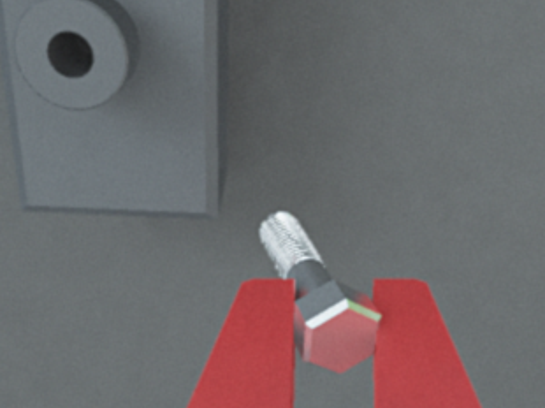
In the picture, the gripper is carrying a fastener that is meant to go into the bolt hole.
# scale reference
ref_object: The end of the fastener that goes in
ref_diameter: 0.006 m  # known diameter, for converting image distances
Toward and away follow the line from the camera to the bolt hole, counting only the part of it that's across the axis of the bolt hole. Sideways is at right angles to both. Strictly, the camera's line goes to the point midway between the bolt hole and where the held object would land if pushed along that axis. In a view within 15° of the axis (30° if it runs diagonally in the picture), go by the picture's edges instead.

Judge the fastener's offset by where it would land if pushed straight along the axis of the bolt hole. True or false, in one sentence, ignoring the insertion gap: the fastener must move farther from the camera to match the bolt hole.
False, it must not move farther from the camera.
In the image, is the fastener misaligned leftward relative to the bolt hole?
No
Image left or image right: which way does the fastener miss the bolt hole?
Image right
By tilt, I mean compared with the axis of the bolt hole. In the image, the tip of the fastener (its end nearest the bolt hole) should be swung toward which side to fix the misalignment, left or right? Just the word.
right
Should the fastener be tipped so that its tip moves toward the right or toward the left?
Its tip should move toward the right.
